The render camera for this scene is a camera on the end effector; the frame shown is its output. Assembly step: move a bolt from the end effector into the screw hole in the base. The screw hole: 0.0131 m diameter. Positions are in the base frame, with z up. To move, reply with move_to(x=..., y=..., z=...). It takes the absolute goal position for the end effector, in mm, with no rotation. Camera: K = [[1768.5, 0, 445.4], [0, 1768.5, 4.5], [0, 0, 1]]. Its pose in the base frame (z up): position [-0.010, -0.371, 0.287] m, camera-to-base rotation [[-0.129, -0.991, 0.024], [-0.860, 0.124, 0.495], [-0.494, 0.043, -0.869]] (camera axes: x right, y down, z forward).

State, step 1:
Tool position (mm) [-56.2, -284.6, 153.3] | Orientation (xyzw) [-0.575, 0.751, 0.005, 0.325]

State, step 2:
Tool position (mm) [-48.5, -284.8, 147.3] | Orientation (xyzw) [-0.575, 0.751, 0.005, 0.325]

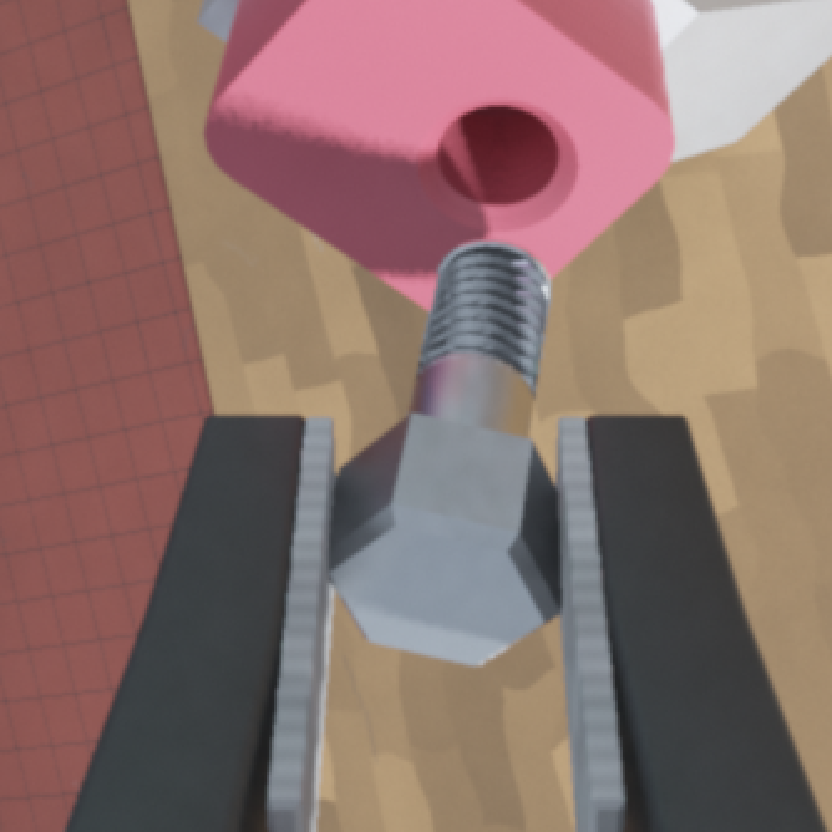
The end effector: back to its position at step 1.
move_to(x=-56.2, y=-284.6, z=153.3)
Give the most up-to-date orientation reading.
[-0.575, 0.751, 0.005, 0.325]
